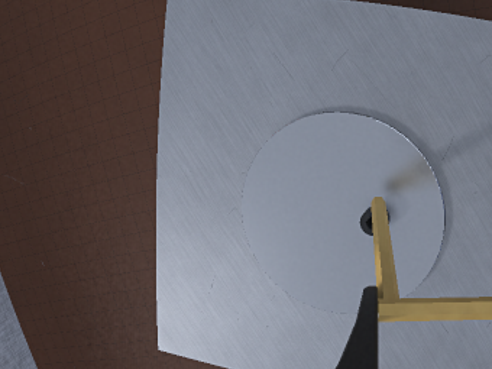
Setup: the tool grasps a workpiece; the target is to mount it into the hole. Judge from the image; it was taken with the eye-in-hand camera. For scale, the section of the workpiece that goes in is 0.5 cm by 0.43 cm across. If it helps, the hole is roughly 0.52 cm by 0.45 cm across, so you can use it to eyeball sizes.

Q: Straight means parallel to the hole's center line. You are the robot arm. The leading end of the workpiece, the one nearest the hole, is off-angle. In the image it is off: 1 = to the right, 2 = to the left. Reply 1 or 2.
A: 2
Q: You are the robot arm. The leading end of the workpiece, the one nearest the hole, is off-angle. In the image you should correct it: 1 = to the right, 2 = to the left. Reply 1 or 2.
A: 1
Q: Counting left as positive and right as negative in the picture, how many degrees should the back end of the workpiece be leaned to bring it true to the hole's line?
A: 13.0°
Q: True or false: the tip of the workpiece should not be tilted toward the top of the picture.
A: True
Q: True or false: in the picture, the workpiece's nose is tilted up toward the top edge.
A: True
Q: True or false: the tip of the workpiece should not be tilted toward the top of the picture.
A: True
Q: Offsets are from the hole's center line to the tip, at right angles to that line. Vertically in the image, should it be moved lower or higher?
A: Lower
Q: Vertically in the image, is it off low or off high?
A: High
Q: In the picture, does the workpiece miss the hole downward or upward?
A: It misses upward in the picture.
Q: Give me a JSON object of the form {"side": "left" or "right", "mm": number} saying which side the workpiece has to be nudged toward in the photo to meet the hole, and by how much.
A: {"side": "left", "mm": 3}
